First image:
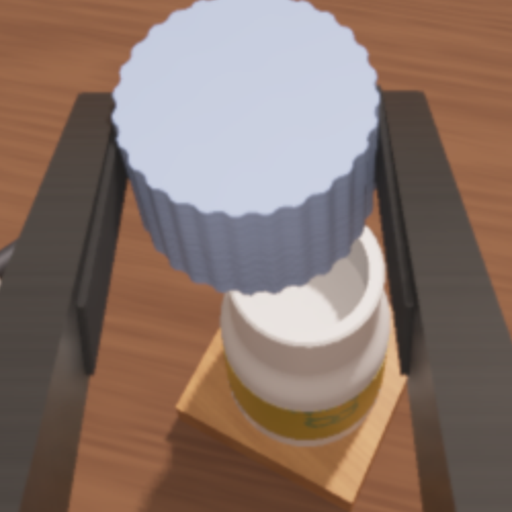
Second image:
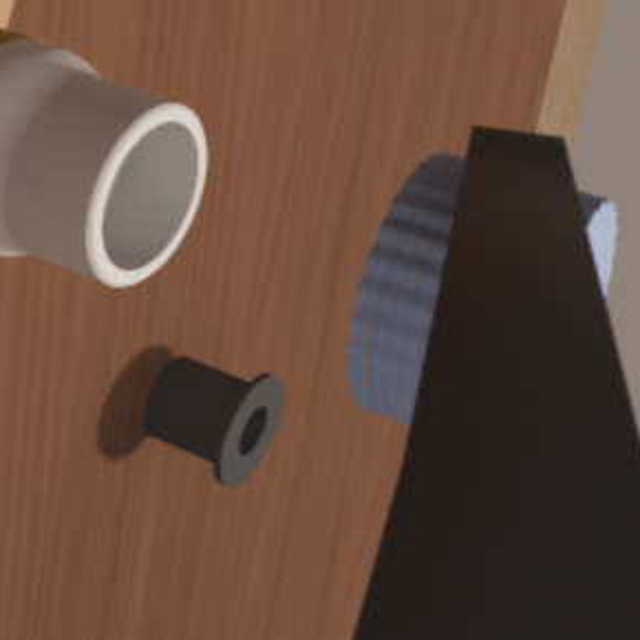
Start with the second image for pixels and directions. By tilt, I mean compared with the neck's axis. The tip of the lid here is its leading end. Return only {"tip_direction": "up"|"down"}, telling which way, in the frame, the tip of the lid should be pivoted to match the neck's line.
{"tip_direction": "up"}

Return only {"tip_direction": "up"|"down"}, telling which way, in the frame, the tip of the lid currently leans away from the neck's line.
{"tip_direction": "down"}

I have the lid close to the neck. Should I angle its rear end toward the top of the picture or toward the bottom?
Bottom

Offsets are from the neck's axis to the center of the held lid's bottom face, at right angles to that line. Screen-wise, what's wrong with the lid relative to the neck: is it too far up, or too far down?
It's too far up on the screen.

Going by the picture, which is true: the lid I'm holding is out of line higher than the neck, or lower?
higher

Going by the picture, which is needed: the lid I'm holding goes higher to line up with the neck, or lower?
lower

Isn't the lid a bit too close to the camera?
Yes

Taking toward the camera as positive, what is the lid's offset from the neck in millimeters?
9.2 mm

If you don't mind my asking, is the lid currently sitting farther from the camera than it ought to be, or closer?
closer
